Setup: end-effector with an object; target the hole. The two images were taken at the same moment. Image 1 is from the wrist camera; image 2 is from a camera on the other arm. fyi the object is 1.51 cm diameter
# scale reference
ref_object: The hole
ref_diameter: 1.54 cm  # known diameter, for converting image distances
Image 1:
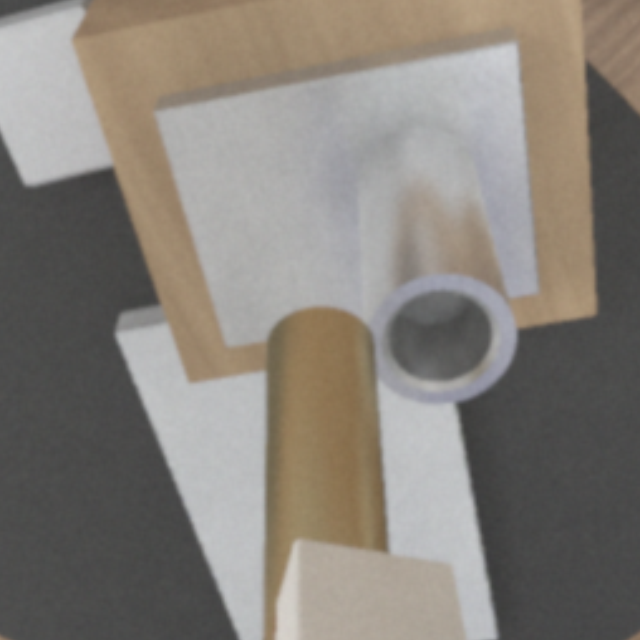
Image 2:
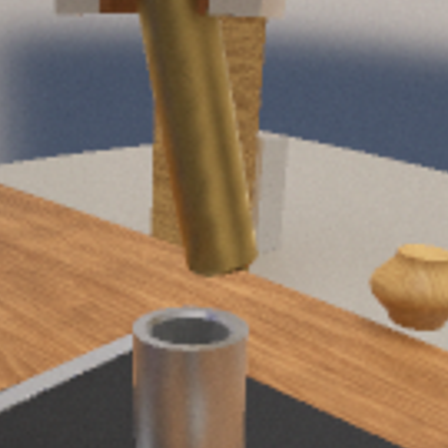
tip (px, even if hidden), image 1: (320, 340)
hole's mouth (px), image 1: (441, 342)
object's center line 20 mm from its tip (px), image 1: (323, 450)
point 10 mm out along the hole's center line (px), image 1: (446, 379)
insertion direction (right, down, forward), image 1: [-0.03, -0.65, 0.76]
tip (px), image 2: (223, 265)
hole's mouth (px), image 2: (190, 327)
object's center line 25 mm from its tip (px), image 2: (202, 148)
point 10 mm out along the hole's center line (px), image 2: (191, 276)
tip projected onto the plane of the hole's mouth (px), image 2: (222, 297)
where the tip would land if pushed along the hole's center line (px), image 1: (320, 315)
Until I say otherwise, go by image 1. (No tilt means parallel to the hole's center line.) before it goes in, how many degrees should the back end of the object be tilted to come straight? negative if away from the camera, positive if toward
+13°
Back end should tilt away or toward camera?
toward
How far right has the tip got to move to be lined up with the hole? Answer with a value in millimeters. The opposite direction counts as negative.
17.2
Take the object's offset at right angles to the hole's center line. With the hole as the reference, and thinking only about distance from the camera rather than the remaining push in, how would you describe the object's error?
Closer to the camera than the target
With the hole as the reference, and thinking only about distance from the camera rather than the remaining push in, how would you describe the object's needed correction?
Further from the camera
